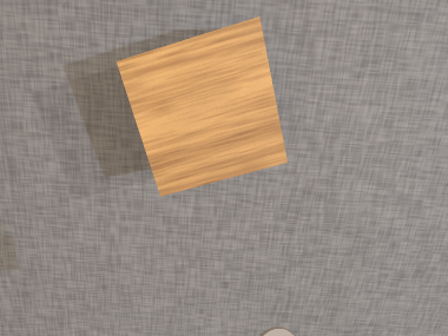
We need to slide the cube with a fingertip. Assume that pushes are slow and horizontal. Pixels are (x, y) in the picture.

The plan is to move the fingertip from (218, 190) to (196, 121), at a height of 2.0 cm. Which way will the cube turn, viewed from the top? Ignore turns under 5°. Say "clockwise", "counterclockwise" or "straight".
clockwise
